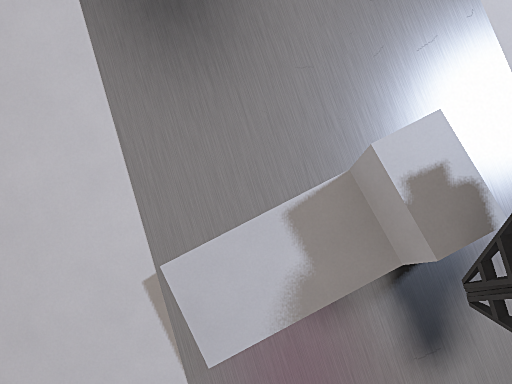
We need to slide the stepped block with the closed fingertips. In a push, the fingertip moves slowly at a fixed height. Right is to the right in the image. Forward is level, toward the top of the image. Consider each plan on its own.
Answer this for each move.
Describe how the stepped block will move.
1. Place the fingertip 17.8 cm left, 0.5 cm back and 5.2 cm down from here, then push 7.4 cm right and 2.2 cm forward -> It slides along with almost no turn.
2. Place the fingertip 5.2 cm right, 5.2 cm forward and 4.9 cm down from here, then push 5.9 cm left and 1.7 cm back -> It slides along with almost no turn.
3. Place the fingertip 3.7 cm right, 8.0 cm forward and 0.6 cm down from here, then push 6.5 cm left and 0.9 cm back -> It slides, and turns counterclockwise by about 15° (seen from above).
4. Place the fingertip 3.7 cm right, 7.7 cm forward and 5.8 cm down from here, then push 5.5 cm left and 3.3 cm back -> It slides along with almost no turn.
